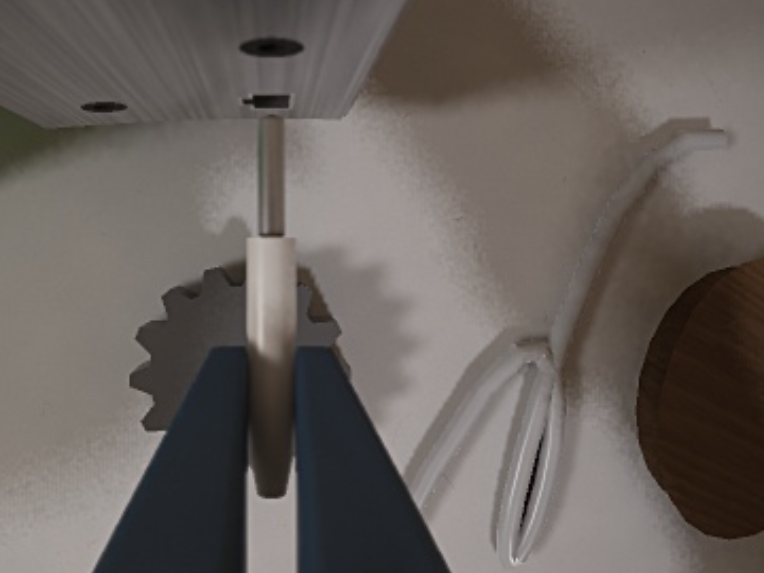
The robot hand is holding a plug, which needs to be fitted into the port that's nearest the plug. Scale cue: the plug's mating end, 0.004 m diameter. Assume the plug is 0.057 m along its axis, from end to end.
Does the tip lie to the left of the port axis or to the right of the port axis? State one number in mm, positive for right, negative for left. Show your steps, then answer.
Tip at (271, 117), port at (271, 47)
Gap along the axis ≈ 10.9 mm
Pushed straight in, it lands at (271, 47)
Its miss has a component of 0.0 px left
Scale that way ≈ 6.77 px/mm
Offset = 0.0 / 6.77 = 0.0 mm
=> 0.0
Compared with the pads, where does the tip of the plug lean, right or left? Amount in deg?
0°
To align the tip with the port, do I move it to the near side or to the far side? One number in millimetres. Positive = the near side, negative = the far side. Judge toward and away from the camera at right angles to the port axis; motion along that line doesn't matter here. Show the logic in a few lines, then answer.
Tip at (271, 117), port at (271, 47)
Gap along the axis ≈ 10.9 mm
Pushed straight in, it lands at (271, 47)
Its miss has a component of 0.0 px to the near side
Scale that way ≈ 2.04 px/mm
Offset = 0.0 / 2.04 = 0.0 mm
=> 0.0
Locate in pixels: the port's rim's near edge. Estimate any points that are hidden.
(271, 43)
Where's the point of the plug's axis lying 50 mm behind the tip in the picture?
(271, 450)
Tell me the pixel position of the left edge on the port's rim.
(257, 47)
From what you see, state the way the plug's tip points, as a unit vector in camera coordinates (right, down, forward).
[0.00, -0.98, -0.17]
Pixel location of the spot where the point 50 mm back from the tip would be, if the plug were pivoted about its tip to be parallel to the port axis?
(271, 450)
